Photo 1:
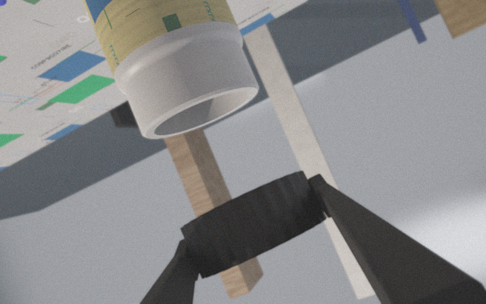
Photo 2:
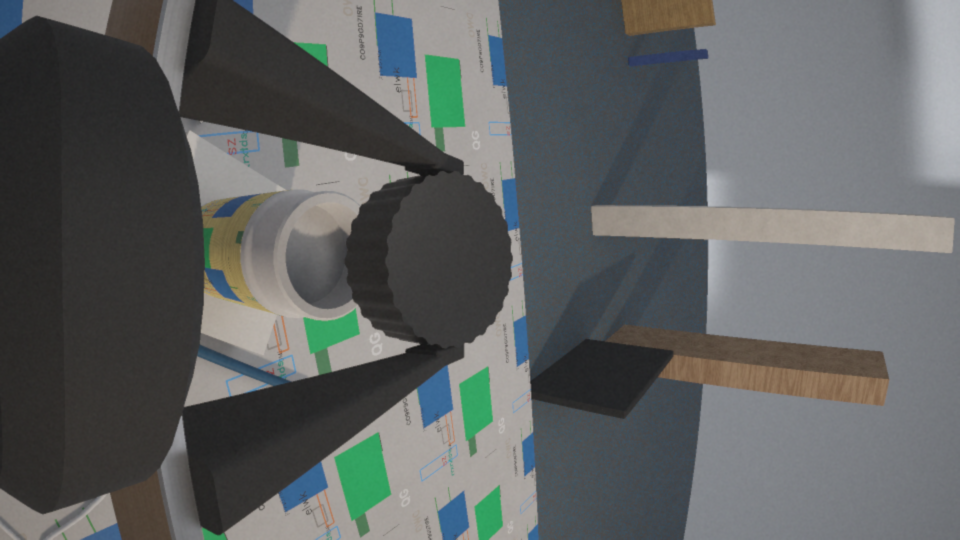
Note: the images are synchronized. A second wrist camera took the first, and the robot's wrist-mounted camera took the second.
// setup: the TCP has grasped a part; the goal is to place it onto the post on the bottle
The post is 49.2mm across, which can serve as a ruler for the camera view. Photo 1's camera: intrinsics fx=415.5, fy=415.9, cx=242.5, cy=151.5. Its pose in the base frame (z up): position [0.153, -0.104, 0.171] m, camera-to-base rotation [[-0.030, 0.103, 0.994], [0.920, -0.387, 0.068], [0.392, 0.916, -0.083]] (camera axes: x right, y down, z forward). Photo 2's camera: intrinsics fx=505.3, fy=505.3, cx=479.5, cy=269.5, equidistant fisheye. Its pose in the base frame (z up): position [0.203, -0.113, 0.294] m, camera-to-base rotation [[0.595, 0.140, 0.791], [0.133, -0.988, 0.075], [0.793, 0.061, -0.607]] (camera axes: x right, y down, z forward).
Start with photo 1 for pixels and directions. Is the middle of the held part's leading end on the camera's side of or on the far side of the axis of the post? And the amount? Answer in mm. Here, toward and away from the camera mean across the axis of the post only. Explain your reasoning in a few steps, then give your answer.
Photo 1: leading end at [242, 200], post at [202, 114]
Photo 2: leading end at [413, 259], post at [331, 255]
Let g be the gap along the axis, d the offset away from photo 1's camera, and s the offset to the right in photo 1
s ≈ 1.3 mm
In photo 1 it looks 37.8 mm out along the axis: 0.98 g + 0.2 d = 37.8
In photo 2 it looks 27.4 mm out along the axis: 0.58 g + 0.81 d + 0.07 s = 27.4
Solving: g = 37.1 mm, d = 7.1 mm
=> Far side, 7.1 mm
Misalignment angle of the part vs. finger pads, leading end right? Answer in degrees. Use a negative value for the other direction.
0
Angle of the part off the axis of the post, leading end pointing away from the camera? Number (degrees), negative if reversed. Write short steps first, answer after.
If it were straight, the part would be seen about 91° from end-on
It's seen about 86° from end-on
Its rear end leans 91 - 86 = 5° towards the camera, so its leading end points away from the camera
=> 5
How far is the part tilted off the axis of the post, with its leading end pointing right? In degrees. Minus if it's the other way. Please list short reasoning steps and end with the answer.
Leading end at [242, 200]
20 mm back along its center line: [263, 246]
If it were straight, that would be at [262, 246]
The difference has a component of 1.9 px right
At about 2.52 px/mm, that's 1.9 / 2.52 = 0.8 mm
Its rear end leans asin(0.8 / 20) = 2° that way, so its leading end points left
=> -2
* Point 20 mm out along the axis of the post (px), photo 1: [222, 161]
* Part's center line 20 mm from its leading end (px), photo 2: [455, 259]
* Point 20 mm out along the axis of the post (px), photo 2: [364, 258]
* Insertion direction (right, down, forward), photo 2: [-0.79, -0.06, 0.61]
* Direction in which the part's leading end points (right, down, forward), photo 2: [-0.74, -0.01, 0.67]
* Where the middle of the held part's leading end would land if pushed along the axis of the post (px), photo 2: [345, 255]
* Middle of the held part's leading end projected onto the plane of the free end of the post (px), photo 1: [207, 116]
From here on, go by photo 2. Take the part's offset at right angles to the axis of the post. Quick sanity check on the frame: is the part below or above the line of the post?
Above
